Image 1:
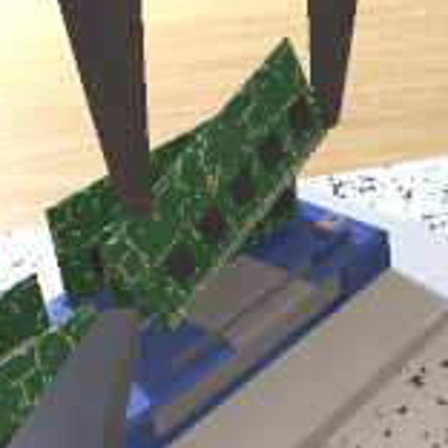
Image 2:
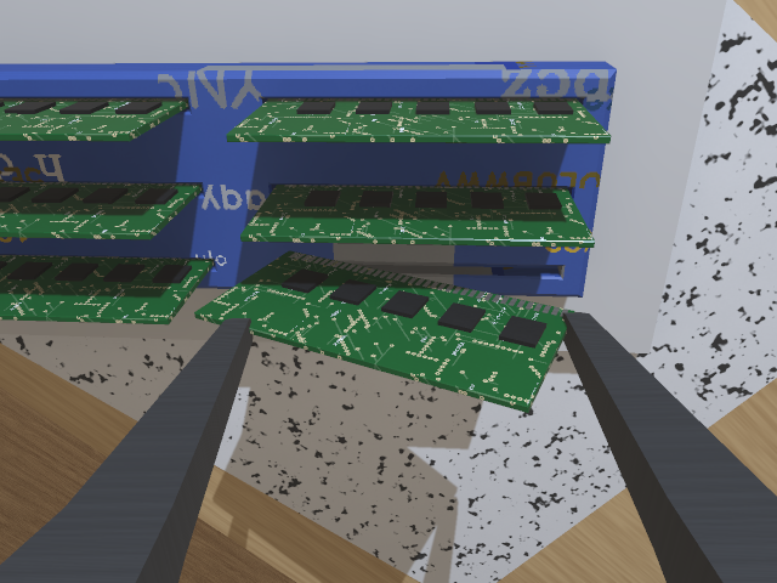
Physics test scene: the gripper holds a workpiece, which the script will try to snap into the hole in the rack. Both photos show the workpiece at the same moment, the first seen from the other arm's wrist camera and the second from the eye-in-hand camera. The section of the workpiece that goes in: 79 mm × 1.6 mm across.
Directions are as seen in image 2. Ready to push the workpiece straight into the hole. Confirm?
No. Tilt the workpiece's tail end 22° right, pivoting on its leading end. Shift the workpiece 6.2 mm away from the camera. Then slide it straight in.
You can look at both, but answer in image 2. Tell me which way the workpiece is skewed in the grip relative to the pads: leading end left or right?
Right
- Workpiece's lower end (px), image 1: [250, 229]
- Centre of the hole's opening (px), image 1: [270, 291]
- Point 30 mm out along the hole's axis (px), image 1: [261, 201]
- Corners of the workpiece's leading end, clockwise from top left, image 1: [321, 136], [325, 137], [172, 332], [168, 330]
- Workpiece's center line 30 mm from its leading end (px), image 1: [211, 158]
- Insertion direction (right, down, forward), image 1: [0.07, 0.83, 0.56]
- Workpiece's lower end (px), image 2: [417, 280]
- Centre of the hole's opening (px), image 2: [418, 269]
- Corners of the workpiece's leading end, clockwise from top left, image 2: [294, 251], [567, 308], [566, 314], [295, 256]
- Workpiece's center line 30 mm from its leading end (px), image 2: [360, 337]
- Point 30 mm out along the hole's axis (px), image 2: [413, 323]
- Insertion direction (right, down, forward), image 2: [0.08, -0.47, 0.88]
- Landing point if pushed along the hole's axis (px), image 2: [420, 249]
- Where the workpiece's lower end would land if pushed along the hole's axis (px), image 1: [256, 283]
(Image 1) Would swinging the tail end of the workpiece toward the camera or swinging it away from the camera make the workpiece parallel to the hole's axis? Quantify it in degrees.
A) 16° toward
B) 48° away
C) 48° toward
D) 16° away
D
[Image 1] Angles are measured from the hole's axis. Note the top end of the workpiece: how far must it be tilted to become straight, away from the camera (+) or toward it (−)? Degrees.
16°
